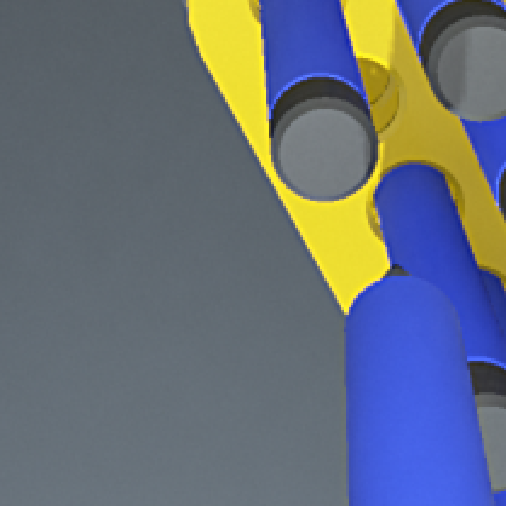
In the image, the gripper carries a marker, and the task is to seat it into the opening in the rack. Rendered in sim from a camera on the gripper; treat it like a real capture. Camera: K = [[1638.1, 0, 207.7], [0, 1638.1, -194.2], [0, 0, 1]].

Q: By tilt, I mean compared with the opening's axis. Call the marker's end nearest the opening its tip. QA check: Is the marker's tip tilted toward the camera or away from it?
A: The tip is tilted 3° away from the camera.
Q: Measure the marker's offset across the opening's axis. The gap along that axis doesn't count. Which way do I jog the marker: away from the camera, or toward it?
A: away
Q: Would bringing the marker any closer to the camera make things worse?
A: Yes
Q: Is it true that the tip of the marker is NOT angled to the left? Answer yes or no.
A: yes
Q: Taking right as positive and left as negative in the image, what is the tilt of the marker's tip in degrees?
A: 3°
